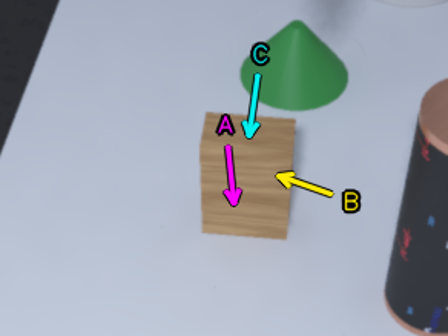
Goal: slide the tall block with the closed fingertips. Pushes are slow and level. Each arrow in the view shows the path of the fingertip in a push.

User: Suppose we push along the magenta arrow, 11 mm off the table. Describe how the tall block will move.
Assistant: It slides, and turns counterclockwise by about 15° (seen from above).
